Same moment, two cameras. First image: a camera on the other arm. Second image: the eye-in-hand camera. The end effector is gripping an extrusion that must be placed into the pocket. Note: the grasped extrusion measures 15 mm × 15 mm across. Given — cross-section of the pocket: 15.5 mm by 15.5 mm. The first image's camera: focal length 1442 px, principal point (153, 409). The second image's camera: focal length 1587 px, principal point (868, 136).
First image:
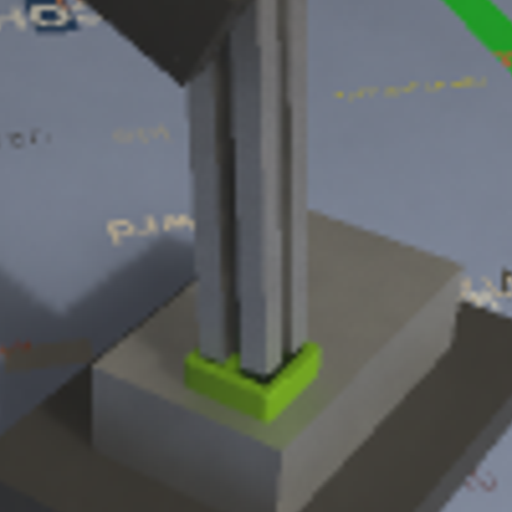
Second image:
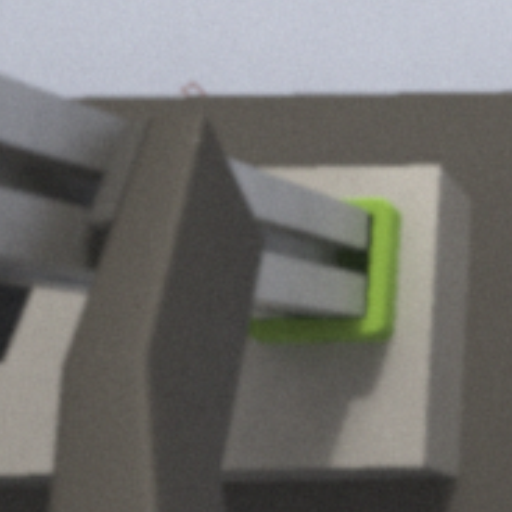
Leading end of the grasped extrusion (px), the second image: (313, 263)
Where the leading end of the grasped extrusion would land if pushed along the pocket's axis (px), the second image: (315, 265)
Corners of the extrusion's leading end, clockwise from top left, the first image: (199, 354), (242, 320), (307, 339), (266, 375)
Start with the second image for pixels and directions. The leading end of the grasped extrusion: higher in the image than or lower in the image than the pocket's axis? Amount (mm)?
0 mm
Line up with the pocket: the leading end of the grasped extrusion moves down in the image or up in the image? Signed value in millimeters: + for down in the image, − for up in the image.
0
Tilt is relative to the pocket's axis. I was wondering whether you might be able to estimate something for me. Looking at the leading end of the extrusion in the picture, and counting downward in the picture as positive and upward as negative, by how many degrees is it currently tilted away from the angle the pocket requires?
-7°
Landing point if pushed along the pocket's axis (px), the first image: (253, 352)
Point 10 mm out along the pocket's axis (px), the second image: (293, 251)
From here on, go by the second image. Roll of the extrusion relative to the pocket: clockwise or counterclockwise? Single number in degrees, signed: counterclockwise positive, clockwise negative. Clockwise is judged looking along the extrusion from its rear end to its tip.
0
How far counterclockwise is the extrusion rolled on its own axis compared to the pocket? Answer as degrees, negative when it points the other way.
0
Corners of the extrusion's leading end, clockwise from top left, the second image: (262, 212), (367, 210), (364, 315), (258, 318)
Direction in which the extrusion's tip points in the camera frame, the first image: [0.06, 0.83, 0.55]
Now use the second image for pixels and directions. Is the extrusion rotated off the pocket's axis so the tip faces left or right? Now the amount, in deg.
Right, 2 degrees
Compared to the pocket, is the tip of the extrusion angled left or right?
Right.
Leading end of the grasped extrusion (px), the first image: (253, 347)
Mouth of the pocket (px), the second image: (316, 266)
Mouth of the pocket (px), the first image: (253, 352)
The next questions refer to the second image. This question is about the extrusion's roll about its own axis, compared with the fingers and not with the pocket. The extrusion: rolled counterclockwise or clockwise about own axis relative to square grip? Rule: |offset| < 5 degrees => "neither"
neither
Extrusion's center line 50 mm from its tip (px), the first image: (247, 100)
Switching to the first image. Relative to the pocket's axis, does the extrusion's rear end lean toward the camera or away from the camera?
Away
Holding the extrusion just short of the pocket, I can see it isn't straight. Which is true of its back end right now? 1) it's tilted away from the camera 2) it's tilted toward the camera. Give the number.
1
